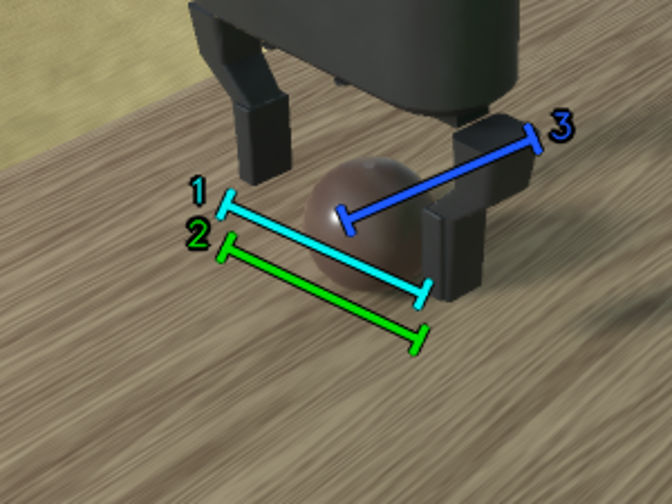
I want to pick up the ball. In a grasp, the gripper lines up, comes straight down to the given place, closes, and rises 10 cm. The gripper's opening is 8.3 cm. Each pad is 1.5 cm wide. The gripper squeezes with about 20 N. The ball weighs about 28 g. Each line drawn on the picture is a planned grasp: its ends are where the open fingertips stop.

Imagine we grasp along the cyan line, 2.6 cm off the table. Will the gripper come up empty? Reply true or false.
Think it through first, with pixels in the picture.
Open fingertips: [225, 204] and [423, 294]
Way in: clear.
The fingers overlap it by 0.9 cm from their tips.
They only catch its edge, so the first finger pushes it aside.
Answer: true
